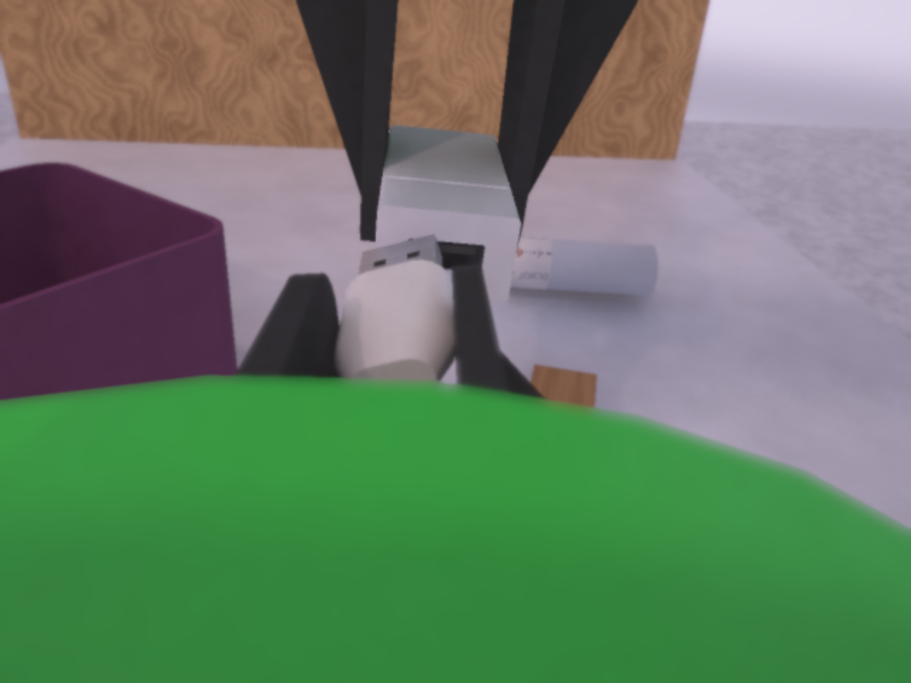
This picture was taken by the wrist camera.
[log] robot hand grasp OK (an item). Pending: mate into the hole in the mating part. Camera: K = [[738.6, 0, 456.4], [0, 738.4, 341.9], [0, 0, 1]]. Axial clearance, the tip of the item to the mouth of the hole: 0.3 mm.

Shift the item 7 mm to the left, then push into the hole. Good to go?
Not yet. That move goes the wrong way. Tilt the item's tail end 2° toward the viewer, pivoting on its tip. Turn it 21° clockwise, as seen from its tail end. Shift the item 7 mm to the right. Then guide it straight in.
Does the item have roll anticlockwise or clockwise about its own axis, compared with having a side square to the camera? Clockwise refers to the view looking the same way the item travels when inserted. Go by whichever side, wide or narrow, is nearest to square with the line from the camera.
Anticlockwise
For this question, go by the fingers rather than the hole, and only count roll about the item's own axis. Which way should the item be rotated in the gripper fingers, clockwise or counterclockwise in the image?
Clockwise
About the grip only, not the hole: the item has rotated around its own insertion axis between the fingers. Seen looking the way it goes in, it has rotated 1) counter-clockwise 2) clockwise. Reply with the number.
1
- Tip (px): (402, 254)
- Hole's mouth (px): (445, 255)
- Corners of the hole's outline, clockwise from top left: (407, 238), (485, 245), (481, 272), (405, 266)
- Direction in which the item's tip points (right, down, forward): [-0.03, -0.55, 0.83]
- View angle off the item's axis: 27°
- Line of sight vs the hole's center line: 25°
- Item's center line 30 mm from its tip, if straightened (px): (396, 355)
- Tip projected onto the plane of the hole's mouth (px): (402, 253)
